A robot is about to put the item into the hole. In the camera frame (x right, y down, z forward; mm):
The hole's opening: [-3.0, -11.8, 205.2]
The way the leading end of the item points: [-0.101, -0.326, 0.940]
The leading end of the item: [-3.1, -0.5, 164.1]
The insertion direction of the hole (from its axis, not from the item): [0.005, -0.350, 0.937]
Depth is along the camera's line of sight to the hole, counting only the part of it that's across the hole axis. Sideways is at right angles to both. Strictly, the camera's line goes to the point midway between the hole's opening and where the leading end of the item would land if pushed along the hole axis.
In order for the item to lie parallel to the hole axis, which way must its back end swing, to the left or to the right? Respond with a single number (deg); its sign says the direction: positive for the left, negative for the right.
6

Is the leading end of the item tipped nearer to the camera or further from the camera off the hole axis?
further

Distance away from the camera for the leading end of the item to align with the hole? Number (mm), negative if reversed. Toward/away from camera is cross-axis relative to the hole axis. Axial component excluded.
4
